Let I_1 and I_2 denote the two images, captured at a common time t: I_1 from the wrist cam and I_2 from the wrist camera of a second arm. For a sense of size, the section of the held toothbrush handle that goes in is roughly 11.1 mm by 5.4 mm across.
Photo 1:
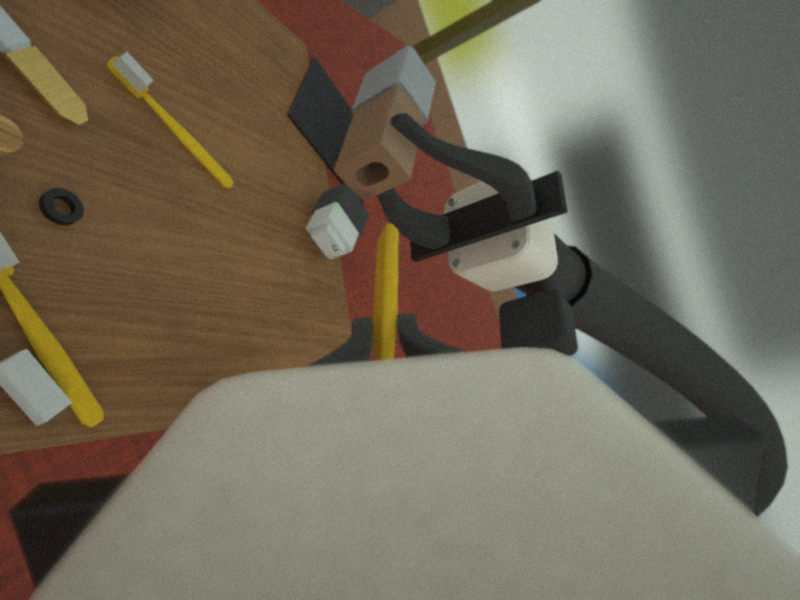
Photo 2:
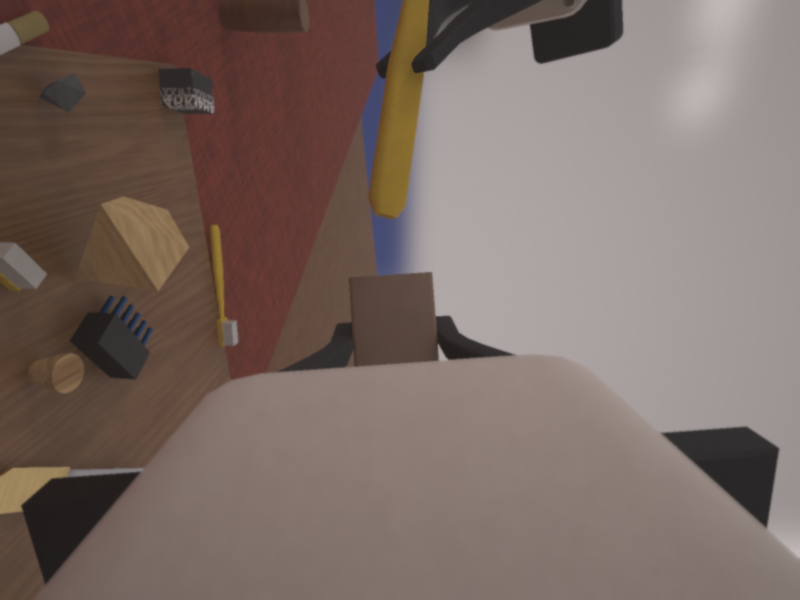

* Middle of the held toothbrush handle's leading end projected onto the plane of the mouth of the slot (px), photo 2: (388, 271)
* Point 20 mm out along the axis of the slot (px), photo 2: (386, 214)
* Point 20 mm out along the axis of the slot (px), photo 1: (360, 212)
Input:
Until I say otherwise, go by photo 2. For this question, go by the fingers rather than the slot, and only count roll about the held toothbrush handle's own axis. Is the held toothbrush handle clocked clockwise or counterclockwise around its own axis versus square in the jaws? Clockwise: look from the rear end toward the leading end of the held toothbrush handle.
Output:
Clockwise
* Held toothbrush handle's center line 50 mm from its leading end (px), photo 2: (409, 45)
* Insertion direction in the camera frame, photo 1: [0.17, -0.82, 0.55]
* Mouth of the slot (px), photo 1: (371, 174)
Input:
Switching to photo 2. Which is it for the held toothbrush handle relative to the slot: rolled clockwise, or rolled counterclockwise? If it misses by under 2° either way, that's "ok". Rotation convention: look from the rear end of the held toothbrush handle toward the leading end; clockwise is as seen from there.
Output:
Counterclockwise
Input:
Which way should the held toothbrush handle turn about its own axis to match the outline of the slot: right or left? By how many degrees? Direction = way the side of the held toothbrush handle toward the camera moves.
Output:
Left, 28.4°
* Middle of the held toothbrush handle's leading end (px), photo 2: (384, 215)
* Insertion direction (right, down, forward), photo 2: [0.07, 0.99, -0.09]
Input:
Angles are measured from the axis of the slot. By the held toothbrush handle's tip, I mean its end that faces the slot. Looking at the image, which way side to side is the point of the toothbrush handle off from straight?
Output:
Left
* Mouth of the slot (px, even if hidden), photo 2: (390, 278)
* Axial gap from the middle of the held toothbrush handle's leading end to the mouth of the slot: 15 mm
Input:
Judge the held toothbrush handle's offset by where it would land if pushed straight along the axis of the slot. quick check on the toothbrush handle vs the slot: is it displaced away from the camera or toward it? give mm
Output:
toward the camera, 15 mm
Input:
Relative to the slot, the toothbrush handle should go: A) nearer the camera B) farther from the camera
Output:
B
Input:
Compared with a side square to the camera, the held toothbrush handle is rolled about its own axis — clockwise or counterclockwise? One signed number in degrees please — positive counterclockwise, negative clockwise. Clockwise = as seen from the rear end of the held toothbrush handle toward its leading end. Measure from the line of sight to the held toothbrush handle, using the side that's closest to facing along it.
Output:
24.9
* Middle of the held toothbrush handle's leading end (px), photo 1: (387, 230)
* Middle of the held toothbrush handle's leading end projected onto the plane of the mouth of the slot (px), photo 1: (395, 201)
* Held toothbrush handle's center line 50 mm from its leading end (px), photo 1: (384, 338)
